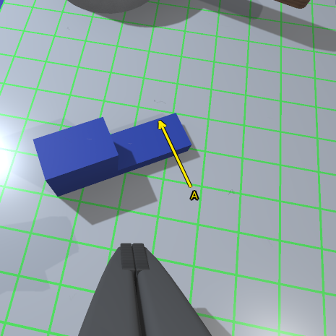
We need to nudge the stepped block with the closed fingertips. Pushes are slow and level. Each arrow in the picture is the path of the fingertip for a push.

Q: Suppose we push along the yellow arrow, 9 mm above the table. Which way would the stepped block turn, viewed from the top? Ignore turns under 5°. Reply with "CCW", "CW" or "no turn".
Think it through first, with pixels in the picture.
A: The push goes from (190, 186) to (159, 121).
In the picture, it goes mostly up.
The center of mass is at (98, 154).
The push's line passes right of the center of mass.
Pushing up, right of the center of mass, turns it counterclockwise.
Answer: CCW
